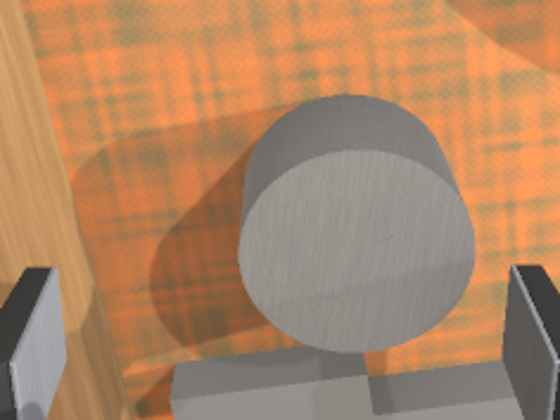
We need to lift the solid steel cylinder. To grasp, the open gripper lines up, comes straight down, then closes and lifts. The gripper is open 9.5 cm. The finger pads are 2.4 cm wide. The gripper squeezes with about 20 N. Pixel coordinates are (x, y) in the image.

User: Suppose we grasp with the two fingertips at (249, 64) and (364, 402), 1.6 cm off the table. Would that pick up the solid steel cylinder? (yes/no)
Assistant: yes
